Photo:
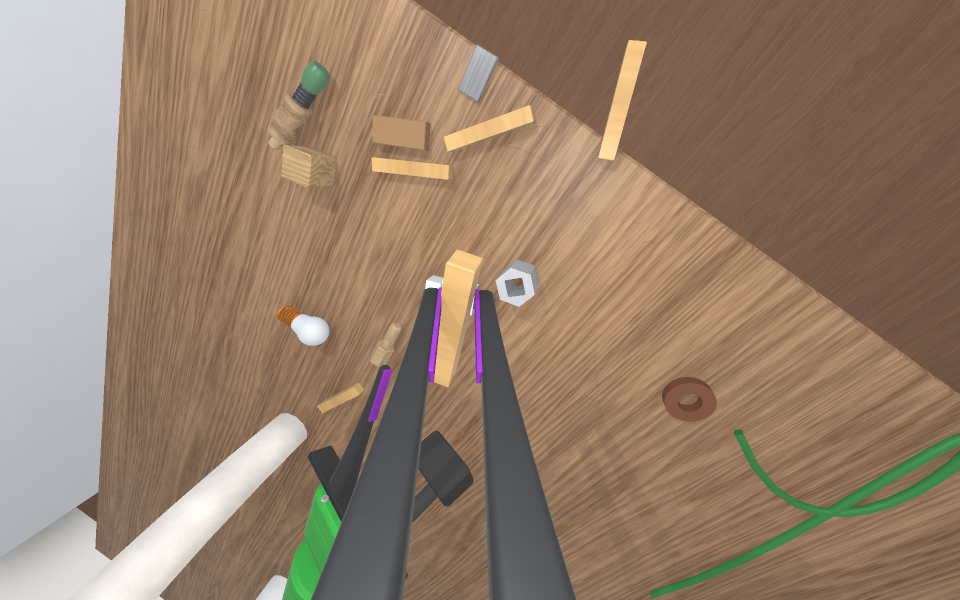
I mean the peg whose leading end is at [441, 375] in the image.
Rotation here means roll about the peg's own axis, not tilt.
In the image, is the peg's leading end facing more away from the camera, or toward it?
away

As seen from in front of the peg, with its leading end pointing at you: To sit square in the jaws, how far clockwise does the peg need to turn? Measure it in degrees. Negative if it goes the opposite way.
19

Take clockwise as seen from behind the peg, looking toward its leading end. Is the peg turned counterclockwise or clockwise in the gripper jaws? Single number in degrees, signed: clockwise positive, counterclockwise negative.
19
